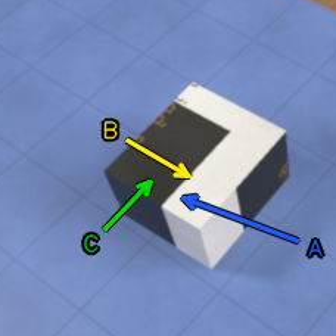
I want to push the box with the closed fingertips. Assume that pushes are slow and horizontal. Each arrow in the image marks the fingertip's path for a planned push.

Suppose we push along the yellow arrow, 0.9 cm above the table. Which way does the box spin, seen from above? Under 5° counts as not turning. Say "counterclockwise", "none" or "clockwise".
none
